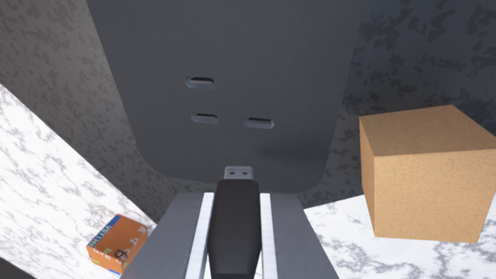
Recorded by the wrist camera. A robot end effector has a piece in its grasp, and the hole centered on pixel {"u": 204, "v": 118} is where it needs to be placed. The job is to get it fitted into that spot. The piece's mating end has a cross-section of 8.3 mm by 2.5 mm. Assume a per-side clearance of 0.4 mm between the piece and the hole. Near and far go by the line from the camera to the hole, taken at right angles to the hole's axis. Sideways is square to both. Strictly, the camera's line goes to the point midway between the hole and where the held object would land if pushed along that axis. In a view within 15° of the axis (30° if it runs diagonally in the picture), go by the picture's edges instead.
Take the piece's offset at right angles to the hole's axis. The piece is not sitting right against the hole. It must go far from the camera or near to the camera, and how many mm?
Near to the camera, by 4 mm.
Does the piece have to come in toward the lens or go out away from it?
in
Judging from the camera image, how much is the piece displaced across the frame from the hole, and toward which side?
17 mm toward the right
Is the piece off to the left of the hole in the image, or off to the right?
It's off to the right.
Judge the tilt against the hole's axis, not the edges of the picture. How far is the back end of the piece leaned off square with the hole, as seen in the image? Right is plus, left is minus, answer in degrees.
11°
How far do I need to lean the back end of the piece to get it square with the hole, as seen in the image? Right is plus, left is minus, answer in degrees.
-11°
